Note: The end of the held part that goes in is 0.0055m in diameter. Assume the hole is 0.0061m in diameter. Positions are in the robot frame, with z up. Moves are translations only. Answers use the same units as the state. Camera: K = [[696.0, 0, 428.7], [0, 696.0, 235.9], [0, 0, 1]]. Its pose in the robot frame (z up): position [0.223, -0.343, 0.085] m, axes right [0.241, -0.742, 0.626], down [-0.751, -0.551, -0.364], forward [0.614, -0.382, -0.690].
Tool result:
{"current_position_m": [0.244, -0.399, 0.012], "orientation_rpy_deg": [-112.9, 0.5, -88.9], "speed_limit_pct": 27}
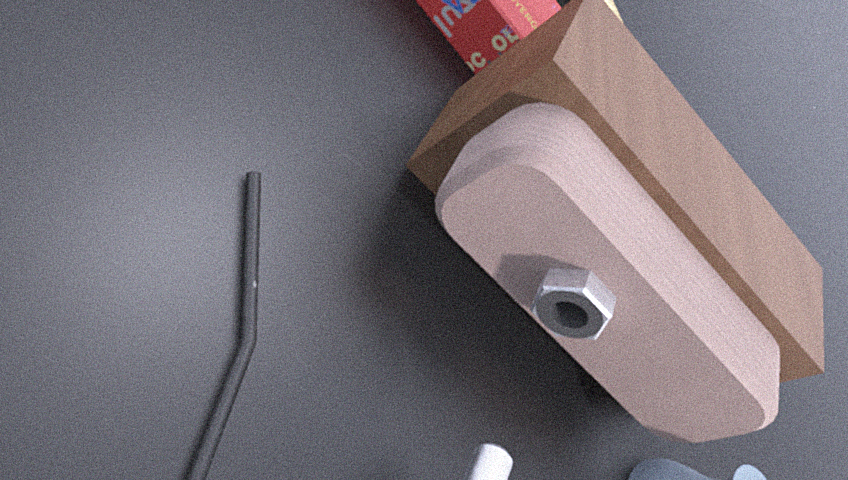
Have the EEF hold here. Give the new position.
[0.244, -0.399, 0.012]
